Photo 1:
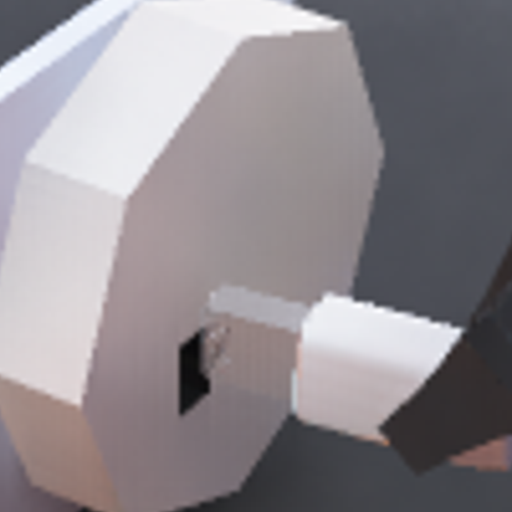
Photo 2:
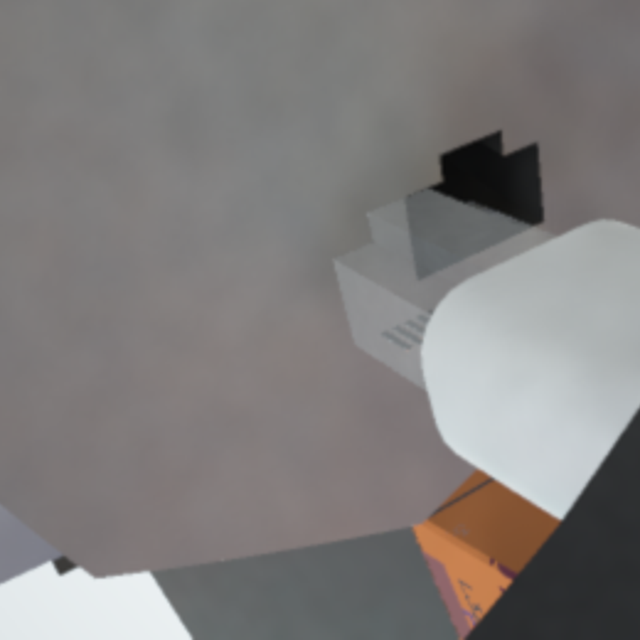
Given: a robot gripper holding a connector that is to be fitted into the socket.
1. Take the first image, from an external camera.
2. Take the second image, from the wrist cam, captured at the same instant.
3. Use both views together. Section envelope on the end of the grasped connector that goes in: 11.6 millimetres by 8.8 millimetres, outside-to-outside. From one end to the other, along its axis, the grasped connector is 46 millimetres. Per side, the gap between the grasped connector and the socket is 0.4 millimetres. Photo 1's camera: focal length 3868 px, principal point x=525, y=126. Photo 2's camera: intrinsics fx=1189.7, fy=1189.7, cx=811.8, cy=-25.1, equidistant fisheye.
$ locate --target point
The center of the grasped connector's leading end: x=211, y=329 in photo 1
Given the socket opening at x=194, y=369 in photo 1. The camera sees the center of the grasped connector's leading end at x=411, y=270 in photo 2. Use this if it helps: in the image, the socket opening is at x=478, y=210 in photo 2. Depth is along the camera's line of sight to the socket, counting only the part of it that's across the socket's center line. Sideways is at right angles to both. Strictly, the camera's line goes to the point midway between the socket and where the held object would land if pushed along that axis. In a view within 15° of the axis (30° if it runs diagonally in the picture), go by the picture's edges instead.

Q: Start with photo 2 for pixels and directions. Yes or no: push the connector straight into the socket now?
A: No. Swing the connector's back end 6° toward the bottom of the picture and 7° away from the viewer, pivoting on its tip. Move the connector 6.5 mm toward the top of the picture and 4.9 mm away from the viewer. Then guide it straight in.
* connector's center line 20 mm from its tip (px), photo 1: x=345, y=365
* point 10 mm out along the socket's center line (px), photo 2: x=561, y=264
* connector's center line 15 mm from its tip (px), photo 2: x=540, y=336
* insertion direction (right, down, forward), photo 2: [-0.77, -0.24, 0.59]
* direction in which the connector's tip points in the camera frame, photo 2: [-0.77, -0.08, 0.63]
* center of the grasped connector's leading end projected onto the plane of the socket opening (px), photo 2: x=388, y=253
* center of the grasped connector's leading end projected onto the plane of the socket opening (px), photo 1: x=193, y=322

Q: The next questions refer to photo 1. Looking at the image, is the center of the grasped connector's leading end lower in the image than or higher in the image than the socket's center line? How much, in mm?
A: higher, 6.0 mm

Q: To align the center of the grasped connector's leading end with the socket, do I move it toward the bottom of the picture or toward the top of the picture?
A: down
